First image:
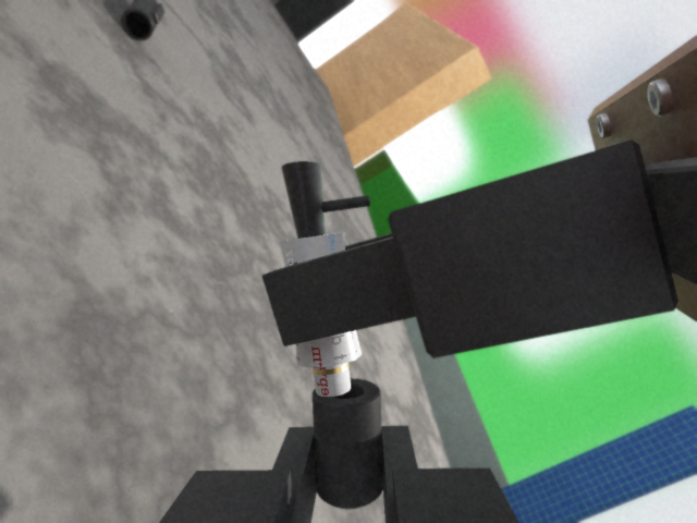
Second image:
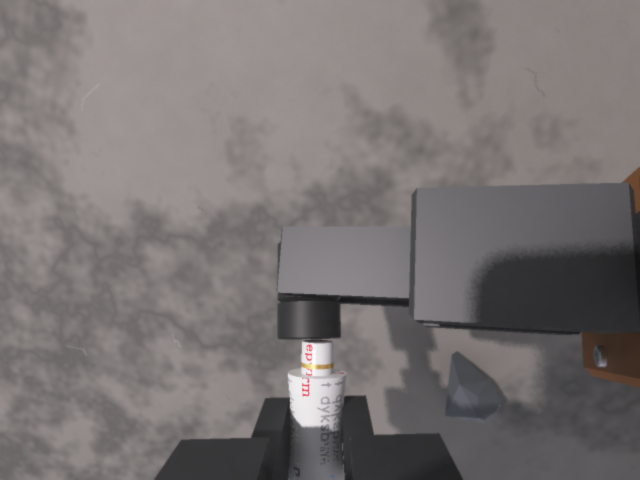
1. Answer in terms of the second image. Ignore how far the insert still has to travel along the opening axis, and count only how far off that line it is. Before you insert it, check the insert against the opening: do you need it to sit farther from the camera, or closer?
Closer

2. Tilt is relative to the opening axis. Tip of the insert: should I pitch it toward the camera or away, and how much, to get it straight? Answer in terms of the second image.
Away, 7°

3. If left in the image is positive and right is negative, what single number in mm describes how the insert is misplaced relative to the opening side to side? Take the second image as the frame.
-2 mm

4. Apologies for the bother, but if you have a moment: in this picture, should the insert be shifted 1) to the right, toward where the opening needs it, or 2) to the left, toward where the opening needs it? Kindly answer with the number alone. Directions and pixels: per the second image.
2

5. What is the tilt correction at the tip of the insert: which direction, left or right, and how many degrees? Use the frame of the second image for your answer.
Left, 2°
